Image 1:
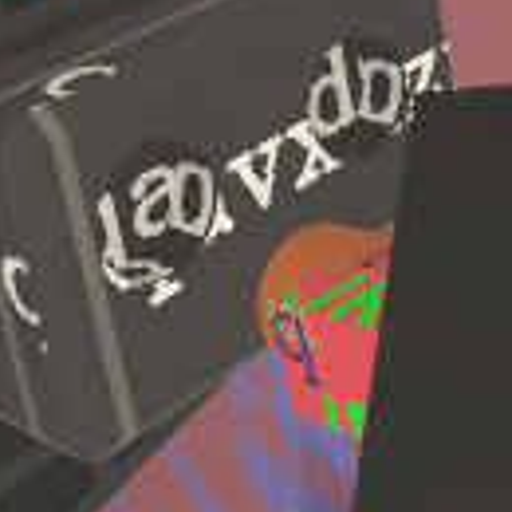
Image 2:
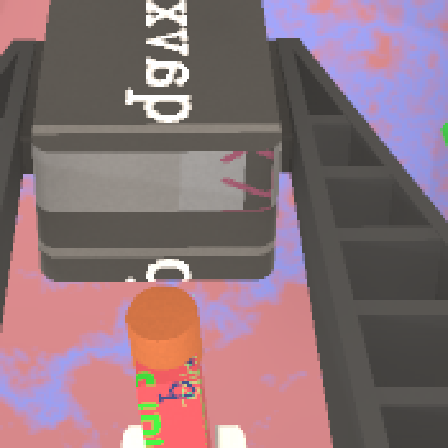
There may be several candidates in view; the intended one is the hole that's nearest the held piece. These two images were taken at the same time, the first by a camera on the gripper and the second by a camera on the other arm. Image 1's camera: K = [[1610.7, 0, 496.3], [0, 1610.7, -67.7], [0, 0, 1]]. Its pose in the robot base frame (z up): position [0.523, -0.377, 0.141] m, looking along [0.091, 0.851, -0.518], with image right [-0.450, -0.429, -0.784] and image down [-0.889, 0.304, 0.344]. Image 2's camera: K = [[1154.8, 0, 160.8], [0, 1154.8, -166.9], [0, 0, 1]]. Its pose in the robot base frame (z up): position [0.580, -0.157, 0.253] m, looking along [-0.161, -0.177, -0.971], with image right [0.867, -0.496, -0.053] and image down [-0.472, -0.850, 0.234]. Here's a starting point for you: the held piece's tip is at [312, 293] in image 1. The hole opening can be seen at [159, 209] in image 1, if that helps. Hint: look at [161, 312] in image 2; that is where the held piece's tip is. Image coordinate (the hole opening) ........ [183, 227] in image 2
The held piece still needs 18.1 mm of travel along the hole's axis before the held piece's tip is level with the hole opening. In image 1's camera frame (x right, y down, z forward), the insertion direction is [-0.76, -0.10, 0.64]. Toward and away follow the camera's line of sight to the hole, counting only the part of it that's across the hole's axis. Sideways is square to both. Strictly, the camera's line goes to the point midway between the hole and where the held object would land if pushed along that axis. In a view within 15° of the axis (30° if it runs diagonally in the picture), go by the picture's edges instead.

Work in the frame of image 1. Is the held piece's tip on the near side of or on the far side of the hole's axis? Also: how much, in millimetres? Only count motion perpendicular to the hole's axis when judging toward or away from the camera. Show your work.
Image 1: tip at [312, 293], hole at [159, 209]
Image 2: tip at [161, 312], hole at [183, 227]
Let g be the gap along the axis, d the offset away from image 1's camera, and s the offset downward in image 1
s ≈ 2.3 mm
In image 1 it looks 13.6 mm out along the axis: 0.65 g + 0.76 d - 0.01 s = 13.6
In image 2 it looks 12.6 mm out along the axis: 0.7 g - 0.52 d + 0.49 s = 12.6
Solving: g = 18.2 mm, d = 2.4 mm
So: 2.4 mm to the far side
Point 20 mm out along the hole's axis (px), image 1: [319, 264]
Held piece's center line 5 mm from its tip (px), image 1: [353, 305]
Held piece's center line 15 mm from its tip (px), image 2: [171, 379]
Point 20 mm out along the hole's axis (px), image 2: [182, 322]
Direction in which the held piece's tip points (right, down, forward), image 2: [-0.10, -0.90, -0.42]
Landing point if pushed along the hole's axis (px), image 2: [161, 226]
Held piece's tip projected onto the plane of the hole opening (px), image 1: [169, 242]
